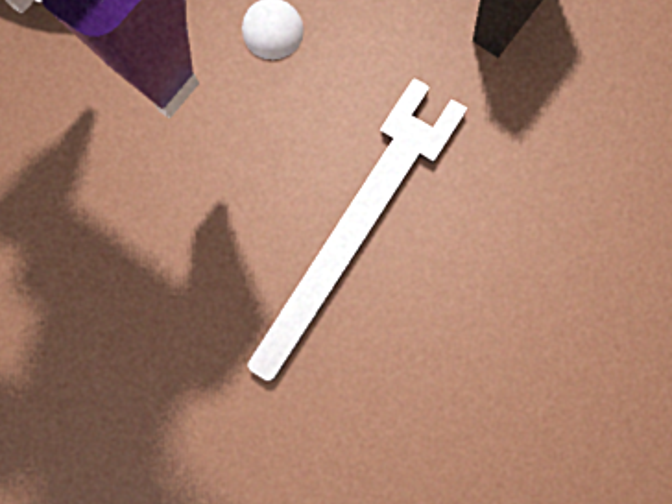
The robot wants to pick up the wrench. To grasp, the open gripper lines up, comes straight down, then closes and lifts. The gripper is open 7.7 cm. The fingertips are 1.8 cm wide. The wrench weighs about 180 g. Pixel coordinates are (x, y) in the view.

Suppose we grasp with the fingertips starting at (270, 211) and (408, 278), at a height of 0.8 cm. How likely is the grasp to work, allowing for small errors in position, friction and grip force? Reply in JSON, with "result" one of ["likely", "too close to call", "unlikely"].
{"result": "too close to call"}
